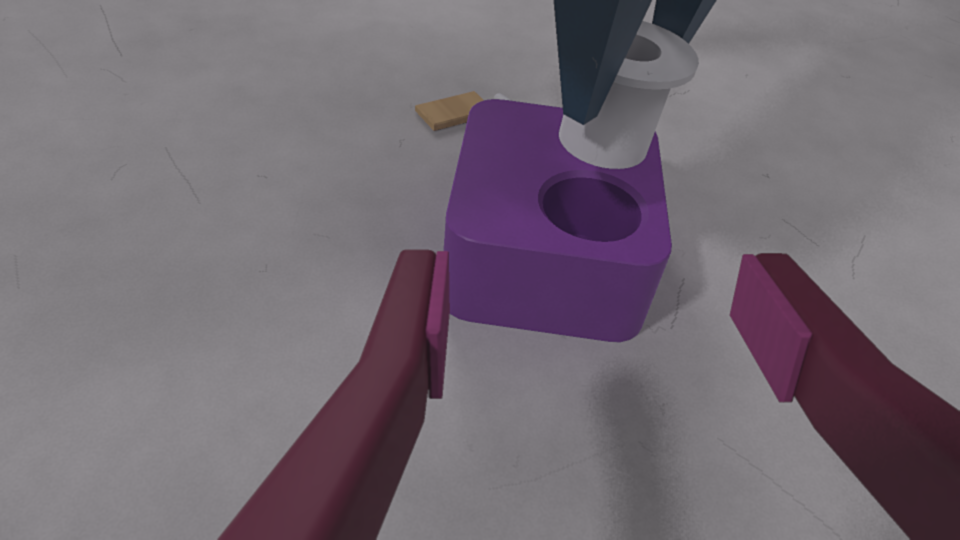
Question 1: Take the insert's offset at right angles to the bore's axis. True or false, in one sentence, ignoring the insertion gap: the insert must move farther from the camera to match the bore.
True, it must move farther from the camera.

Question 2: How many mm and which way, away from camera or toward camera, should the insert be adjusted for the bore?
1 mm away from the camera.

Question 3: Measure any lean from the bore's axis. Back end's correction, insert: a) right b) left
b

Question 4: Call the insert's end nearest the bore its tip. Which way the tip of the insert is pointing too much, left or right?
It points too much to the left.

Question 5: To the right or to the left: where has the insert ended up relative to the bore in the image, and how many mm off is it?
To the left, 2 mm

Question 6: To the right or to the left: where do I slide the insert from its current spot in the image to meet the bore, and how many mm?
To the right, 2 mm

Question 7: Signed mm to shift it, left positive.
-2 mm
